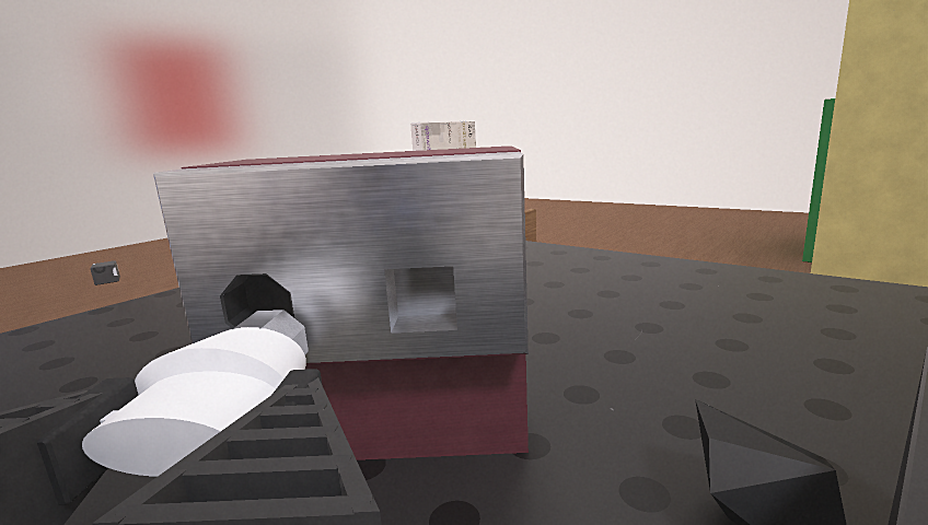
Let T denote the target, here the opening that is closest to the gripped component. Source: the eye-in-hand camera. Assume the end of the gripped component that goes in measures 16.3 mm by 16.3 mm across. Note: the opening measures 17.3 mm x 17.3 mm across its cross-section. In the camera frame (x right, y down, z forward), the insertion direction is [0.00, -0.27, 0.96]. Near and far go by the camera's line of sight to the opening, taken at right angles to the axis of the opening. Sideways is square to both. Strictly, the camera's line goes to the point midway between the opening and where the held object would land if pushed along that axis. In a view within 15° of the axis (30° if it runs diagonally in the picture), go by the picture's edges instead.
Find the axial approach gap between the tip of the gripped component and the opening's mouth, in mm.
1.6 mm
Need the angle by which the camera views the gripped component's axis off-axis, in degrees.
35.1°
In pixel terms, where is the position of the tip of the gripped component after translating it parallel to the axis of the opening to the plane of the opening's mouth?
(279, 335)
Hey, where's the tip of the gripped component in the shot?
(277, 338)
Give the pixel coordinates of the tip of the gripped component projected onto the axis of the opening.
(254, 310)
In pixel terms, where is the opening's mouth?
(257, 308)
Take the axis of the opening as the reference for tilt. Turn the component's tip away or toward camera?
away
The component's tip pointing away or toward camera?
toward
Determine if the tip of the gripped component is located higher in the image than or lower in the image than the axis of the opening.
lower
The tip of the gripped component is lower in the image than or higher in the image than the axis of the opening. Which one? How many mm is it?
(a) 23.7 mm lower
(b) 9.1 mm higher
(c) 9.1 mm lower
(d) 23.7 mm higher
c
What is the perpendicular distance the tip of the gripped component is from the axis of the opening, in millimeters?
9.2 mm
